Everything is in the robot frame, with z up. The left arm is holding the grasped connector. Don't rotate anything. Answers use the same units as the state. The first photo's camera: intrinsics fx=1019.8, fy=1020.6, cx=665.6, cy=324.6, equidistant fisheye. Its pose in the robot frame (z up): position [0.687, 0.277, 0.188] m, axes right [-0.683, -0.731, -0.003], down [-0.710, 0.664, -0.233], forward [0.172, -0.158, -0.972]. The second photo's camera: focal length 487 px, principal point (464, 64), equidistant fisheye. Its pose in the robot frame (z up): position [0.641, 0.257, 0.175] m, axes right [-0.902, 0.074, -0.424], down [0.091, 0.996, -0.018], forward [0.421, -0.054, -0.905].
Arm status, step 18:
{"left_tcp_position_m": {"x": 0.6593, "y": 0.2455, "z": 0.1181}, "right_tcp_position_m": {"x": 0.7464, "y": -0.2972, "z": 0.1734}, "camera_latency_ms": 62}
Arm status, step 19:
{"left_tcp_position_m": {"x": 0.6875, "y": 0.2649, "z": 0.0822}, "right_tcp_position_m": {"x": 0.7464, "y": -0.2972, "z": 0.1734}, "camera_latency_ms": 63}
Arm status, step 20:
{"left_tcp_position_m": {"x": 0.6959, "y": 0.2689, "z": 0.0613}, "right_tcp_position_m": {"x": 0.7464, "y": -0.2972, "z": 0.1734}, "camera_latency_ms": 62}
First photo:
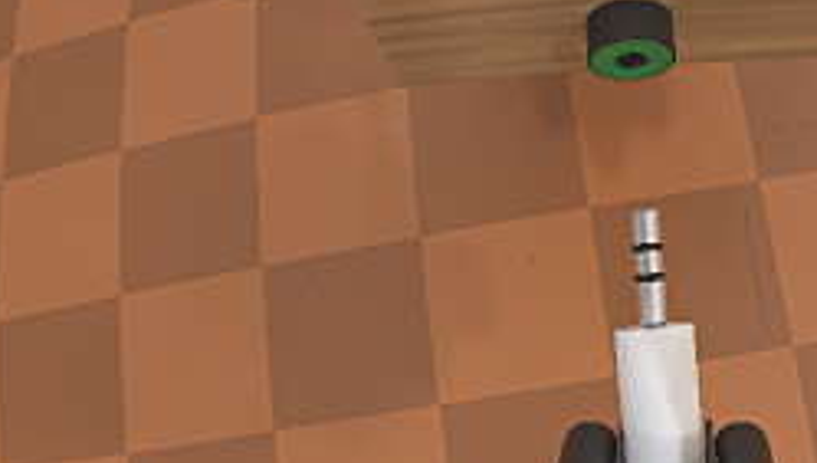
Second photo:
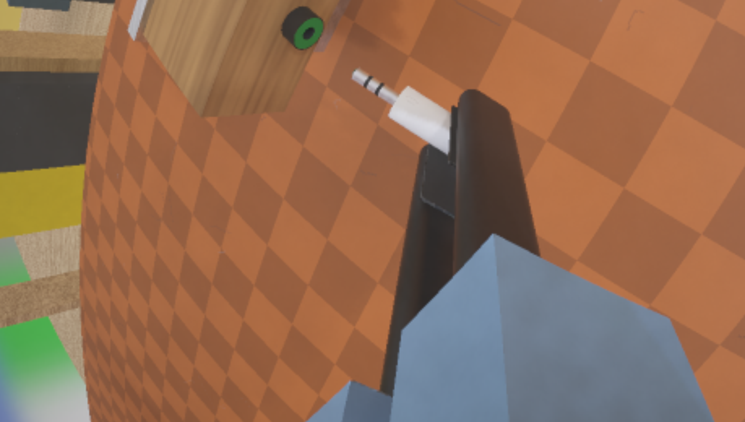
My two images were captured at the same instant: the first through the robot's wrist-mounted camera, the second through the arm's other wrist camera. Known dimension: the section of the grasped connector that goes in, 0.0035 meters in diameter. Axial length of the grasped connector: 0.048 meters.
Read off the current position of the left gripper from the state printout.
{"x": 0.6959, "y": 0.2689, "z": 0.0613}
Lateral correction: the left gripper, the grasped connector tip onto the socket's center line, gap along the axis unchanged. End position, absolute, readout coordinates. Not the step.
{"x": 0.6961, "y": 0.2691, "z": 0.0614}
